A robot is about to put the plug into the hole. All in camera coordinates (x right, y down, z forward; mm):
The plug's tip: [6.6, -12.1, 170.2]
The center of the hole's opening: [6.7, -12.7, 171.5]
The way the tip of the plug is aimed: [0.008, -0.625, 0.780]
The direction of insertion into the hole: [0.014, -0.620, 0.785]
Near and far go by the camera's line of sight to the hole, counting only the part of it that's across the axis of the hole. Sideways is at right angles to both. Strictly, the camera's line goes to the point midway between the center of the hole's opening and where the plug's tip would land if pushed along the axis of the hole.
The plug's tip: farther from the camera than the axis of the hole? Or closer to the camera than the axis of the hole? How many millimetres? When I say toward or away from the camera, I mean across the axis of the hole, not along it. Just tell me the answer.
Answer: Closer, 0.3 mm
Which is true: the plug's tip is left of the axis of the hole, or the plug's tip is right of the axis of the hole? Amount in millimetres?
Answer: 0.0 mm
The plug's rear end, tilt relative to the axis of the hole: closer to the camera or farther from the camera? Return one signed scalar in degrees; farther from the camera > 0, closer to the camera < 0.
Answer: 0
